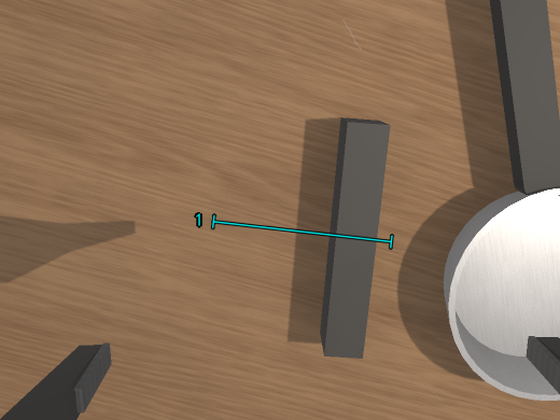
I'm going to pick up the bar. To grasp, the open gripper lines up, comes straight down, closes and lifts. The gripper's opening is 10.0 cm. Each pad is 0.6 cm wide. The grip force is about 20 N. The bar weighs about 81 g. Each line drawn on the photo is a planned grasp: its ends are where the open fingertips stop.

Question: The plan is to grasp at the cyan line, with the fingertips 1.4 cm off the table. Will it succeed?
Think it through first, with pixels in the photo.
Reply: Open fingertips: (213, 221) and (391, 241)
Way in: clear.
The fingers overlap it by 1.7 cm from their tips.
Width at the pads: 2.1 cm
Once gripped, the pads press on it head-on.
Weight: about 81 g
Center of mass: (351, 238), 0.1 cm horizontally from the middle of where it's gripped
The pads can hold that.
Answer: Yes
